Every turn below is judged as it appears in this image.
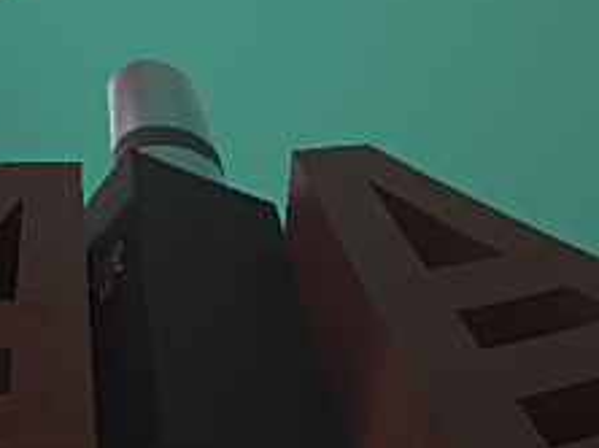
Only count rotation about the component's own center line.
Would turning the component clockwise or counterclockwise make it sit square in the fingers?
counterclockwise
